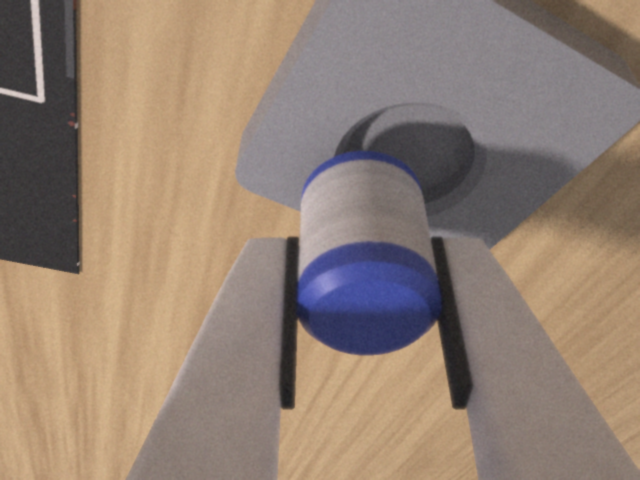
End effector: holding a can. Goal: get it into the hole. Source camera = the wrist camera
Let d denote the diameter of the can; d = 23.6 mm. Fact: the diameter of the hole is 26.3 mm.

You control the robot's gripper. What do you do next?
Swing the can's rear end 3° to the far side, pivoting on its leading end. Shift the can 9.9 mm right and 2.6 mm to the near side. Then push it straight in.
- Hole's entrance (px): (408, 166)
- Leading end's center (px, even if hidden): (360, 193)
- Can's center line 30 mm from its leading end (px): (368, 311)
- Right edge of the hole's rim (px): (476, 161)
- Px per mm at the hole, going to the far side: 3.8
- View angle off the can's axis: 40°
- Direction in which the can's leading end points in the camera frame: [0.01, -0.70, 0.71]
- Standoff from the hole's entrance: 3.8 mm
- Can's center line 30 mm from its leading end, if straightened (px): (364, 317)
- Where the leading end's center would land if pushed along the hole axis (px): (360, 180)
